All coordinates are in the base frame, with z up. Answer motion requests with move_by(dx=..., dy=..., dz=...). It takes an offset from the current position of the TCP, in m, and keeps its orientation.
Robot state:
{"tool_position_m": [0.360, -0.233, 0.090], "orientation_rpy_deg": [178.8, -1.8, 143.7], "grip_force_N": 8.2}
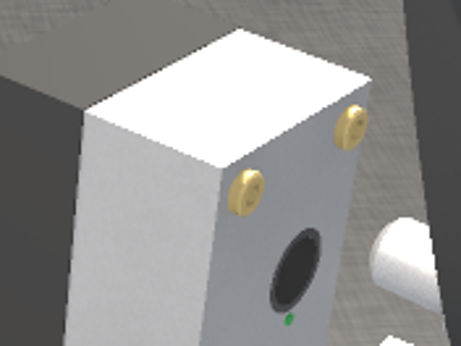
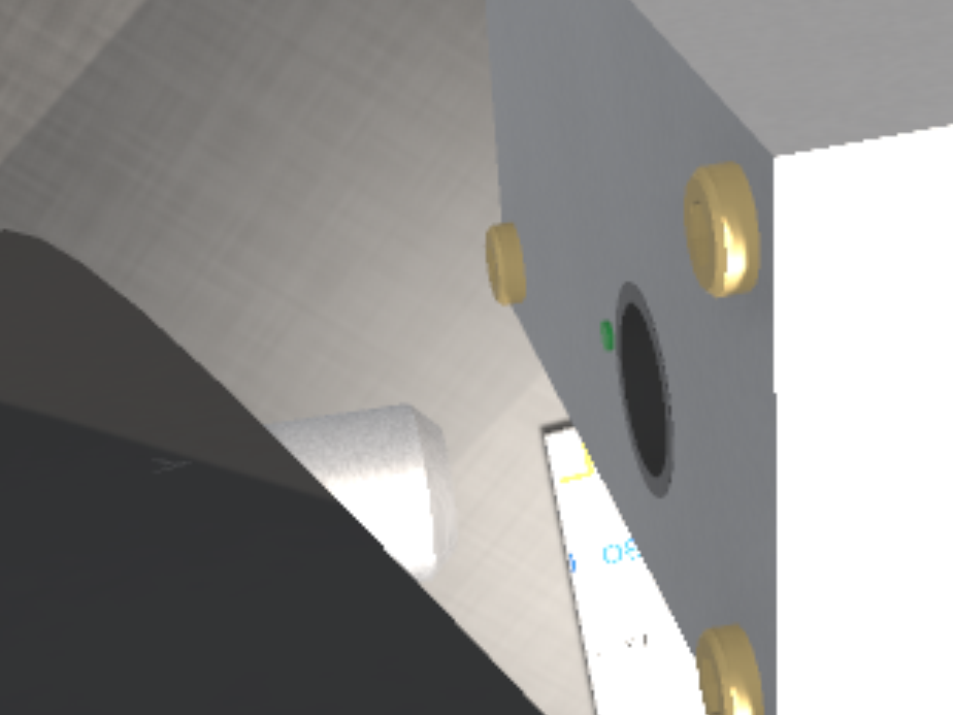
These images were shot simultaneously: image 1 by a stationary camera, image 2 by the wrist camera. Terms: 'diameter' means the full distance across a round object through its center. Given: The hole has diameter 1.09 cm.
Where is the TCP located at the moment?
[0.360, -0.233, 0.090]
